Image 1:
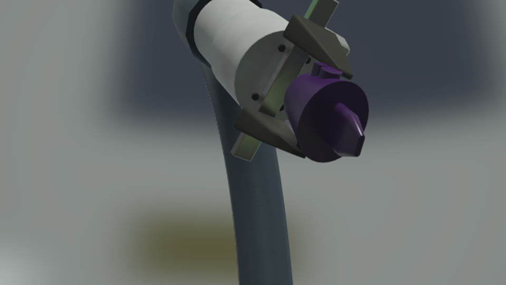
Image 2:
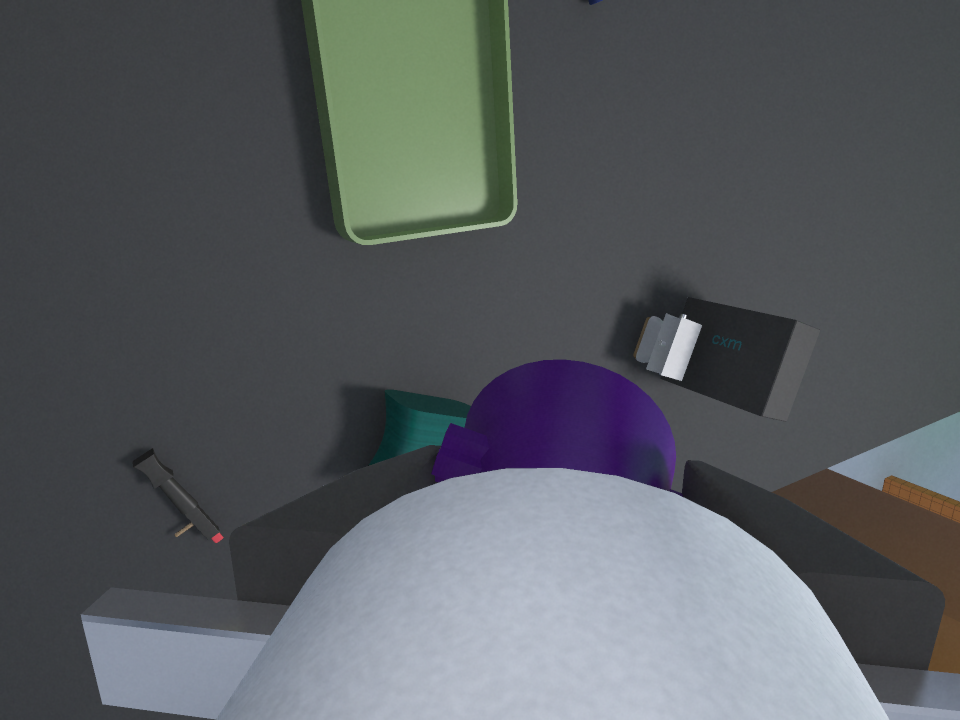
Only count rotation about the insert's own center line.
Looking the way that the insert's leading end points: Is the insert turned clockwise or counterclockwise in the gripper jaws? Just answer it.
clockwise
